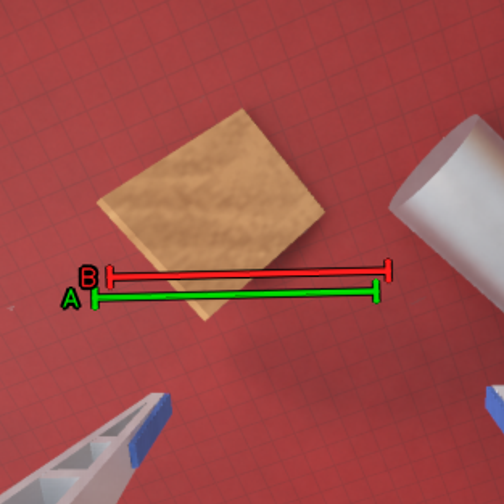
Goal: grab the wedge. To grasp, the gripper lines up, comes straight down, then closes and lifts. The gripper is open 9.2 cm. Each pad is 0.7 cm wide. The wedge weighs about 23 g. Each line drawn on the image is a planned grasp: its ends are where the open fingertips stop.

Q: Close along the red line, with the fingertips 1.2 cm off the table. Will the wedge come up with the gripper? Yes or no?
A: No
